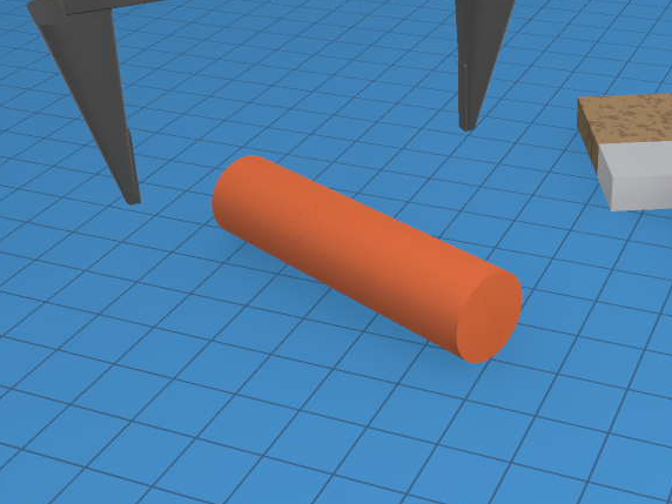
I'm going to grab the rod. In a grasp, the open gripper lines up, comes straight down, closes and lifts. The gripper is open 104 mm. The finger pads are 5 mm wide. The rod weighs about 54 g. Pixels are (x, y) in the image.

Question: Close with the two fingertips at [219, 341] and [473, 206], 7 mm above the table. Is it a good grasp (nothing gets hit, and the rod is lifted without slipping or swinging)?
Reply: Yes
